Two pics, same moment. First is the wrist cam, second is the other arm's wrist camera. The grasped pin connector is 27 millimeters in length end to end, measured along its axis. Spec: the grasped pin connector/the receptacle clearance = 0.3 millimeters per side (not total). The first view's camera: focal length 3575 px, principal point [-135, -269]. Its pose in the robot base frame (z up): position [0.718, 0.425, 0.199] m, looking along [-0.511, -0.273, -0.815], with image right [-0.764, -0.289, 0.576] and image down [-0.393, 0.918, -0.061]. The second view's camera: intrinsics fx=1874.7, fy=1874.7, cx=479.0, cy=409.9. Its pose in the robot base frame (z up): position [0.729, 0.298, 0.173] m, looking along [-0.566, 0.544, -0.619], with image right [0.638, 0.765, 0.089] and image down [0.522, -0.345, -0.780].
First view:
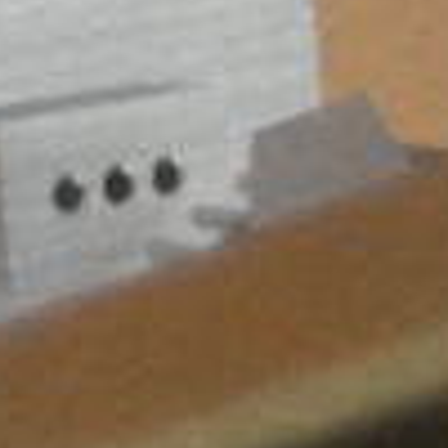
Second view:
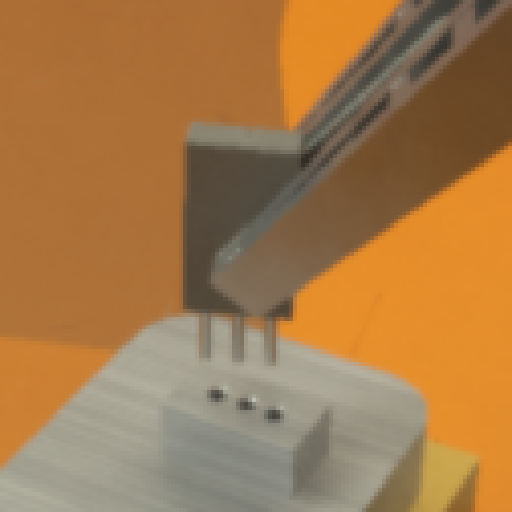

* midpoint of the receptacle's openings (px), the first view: [119, 185]
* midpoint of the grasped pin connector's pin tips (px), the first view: [200, 217]
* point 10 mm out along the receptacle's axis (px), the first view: [240, 193]
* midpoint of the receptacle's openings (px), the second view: [246, 404]
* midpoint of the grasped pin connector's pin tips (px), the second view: [237, 359]
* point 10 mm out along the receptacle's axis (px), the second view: [247, 329]
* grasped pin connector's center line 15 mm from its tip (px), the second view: [241, 240]
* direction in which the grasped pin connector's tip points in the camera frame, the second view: [-0.11, 0.80, 0.59]
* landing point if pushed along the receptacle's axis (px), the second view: [236, 388]
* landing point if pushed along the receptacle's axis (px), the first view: [152, 213]
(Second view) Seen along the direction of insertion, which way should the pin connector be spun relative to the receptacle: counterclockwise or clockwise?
It should be spun clockwise.
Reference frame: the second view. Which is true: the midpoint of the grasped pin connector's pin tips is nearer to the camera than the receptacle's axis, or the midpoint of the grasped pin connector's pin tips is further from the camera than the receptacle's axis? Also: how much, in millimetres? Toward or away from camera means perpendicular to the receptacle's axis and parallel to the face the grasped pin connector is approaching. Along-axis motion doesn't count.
2.6 mm further
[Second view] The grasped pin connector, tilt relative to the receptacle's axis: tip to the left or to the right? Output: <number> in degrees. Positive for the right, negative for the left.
-1
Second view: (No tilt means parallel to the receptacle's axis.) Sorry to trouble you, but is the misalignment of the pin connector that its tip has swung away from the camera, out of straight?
No
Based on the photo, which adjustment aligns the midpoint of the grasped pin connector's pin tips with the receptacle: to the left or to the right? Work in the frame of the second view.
right
